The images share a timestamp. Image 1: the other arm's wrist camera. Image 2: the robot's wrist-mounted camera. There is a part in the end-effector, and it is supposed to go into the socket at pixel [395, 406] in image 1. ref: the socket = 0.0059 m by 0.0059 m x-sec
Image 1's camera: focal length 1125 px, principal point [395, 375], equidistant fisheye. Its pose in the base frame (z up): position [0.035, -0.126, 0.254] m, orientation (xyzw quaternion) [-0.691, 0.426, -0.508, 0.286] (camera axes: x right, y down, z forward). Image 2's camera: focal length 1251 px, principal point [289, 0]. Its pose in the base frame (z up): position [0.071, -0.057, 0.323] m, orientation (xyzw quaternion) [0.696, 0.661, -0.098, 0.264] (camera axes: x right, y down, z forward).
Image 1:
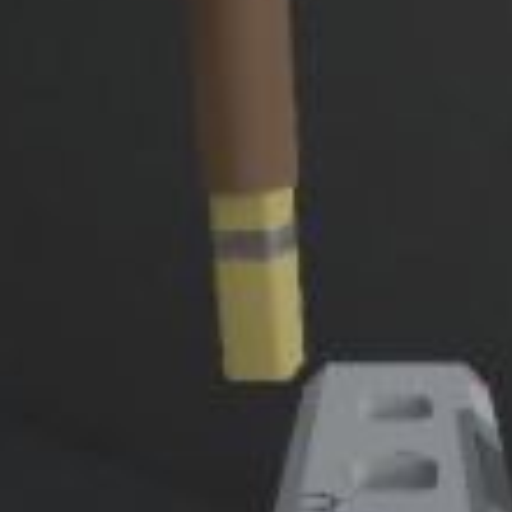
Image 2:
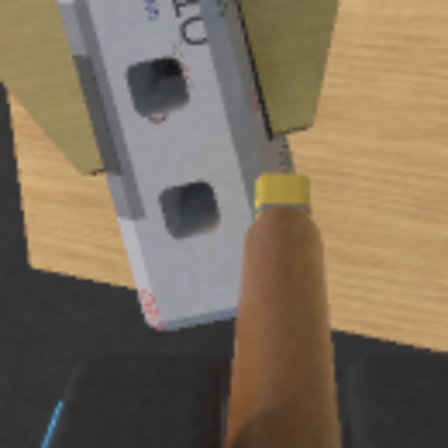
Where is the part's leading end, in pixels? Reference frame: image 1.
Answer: [265, 369]
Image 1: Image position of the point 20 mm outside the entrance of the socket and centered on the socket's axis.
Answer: [395, 153]
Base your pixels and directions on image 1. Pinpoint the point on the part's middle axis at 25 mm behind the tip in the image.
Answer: [241, 46]
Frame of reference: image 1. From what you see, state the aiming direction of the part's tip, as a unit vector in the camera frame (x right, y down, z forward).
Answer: [0.04, 0.94, 0.34]
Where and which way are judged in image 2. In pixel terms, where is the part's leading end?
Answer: [283, 197]
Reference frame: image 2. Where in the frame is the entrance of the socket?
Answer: [190, 210]
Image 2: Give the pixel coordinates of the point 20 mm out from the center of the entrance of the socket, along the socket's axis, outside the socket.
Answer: [166, 295]
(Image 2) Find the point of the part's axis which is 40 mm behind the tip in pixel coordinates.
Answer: [283, 382]
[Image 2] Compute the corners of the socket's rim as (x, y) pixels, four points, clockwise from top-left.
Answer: [156, 190], [210, 178], [224, 230], [170, 241]
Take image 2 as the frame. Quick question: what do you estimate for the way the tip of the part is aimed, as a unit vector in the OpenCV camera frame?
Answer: [0.00, -0.17, 0.99]
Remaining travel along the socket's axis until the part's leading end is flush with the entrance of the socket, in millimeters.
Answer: 3.2 mm
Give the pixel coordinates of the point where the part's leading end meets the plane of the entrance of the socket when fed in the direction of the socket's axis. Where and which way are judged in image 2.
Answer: [284, 186]
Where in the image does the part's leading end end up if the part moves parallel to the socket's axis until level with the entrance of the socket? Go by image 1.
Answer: [266, 408]
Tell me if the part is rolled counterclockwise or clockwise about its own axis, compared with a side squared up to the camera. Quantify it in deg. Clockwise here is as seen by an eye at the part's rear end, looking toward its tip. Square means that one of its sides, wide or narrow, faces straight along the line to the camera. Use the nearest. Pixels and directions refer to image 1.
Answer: Unclear from this view: probably between 33 degrees clockwise and 0 degrees. A closer look or another angle would help.
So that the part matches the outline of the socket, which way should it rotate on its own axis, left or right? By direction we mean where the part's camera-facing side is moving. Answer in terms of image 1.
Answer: right
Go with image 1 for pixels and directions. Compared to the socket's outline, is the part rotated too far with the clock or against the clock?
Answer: with
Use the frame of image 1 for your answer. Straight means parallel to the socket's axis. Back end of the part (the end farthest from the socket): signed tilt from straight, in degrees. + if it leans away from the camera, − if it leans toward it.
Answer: -2°
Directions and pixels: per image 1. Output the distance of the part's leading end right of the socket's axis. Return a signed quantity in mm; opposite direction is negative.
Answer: -10.2
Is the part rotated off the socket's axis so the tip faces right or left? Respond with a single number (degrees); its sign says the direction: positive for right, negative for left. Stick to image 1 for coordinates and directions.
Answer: 3
